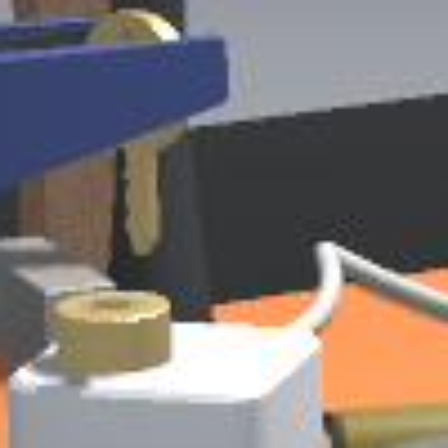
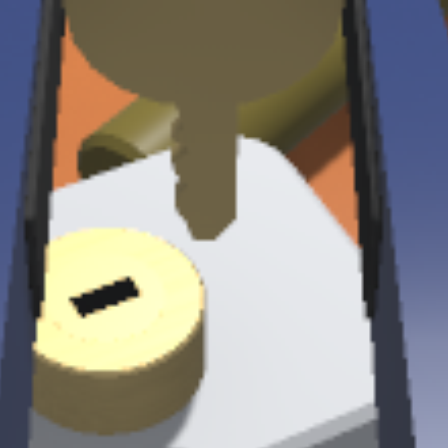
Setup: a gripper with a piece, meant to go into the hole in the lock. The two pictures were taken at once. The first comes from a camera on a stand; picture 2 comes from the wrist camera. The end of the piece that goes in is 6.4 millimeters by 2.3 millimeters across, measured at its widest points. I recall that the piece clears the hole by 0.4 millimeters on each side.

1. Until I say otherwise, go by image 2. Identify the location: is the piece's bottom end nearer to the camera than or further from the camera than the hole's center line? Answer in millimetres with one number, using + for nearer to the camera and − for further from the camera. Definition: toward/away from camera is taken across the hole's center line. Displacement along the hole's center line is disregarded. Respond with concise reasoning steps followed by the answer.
Image 2: tip at (203, 232), hole at (105, 297)
Image 1: tip at (142, 253), hole at (112, 304)
Let g be the gap along the axis, d the offset away from image 2's camera, and s the offset to the right in image 2
s ≈ 10.2 mm
In image 2 it looks 6.0 mm out along the axis: 0.67 g + 0.74 d - 0.03 s = 6.0
In image 1 it looks 8.9 mm out along the axis: 0.97 g + 0.17 d - 0.18 s = 8.9
Solving: g = 11.4 mm, d = -1.8 mm
Answer: 1.8
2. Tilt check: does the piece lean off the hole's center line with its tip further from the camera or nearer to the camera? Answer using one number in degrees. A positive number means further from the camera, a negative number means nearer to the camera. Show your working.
Tip at (203, 232)
20 mm back along its center line: (203, 84)
If it were straight, that would be at (203, 84)
The difference has a component of 0.0 px nearer to the camera
At about 7.17 px/mm, that's 0.0 / 7.17 = 0.0 mm
Its top leans asin(0.0 / 20) = 0° that way
Answer: 0
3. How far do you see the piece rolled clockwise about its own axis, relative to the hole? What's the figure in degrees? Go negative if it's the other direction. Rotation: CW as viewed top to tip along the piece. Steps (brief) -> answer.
Across its tip, its midline runs from (193, 232) to (213, 232)
Matched to the hole, that would run from (195, 235) to (212, 229)
So it's rolled about 28° clockwise
Answer: 28
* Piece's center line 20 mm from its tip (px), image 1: (138, 142)
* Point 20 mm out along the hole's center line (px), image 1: (108, 196)
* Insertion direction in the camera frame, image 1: [0.03, 0.99, 0.12]
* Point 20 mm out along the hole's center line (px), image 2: (98, 160)
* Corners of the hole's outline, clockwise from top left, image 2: (68, 299), (130, 276), (142, 295), (80, 318)
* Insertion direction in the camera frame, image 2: [0.00, 0.78, 0.62]
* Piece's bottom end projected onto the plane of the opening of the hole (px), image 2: (203, 308)
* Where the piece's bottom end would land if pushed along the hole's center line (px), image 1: (144, 315)
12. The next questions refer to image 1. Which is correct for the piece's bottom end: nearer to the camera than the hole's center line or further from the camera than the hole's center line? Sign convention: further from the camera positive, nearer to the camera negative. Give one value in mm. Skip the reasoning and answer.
-8.6
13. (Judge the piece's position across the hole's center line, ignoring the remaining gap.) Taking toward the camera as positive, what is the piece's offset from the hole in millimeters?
8.6 mm
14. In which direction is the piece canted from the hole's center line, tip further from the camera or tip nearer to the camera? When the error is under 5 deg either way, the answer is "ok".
ok
